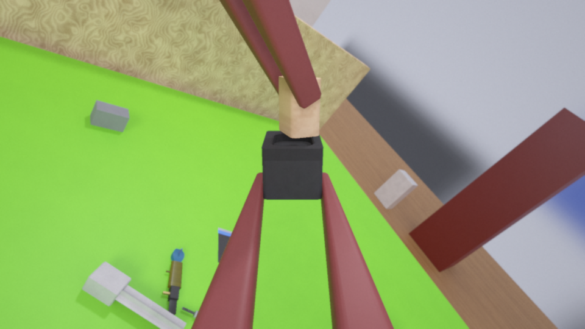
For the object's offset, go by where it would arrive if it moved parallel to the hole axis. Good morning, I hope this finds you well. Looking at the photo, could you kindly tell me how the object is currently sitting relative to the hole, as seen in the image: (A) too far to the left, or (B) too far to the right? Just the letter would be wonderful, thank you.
B
